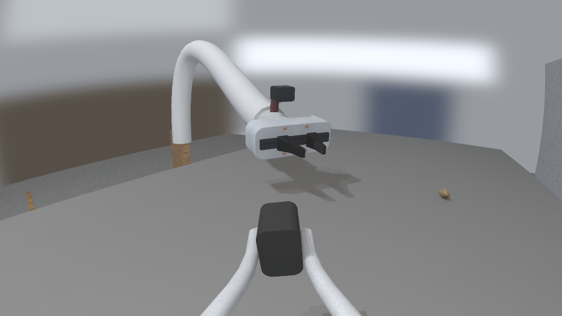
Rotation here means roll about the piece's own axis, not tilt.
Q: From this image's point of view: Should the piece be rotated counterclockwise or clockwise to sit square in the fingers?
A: clockwise
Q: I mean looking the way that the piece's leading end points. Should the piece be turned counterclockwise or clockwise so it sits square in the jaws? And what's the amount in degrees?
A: clockwise, 6°
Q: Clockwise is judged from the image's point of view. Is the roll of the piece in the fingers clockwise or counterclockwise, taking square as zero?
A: counterclockwise
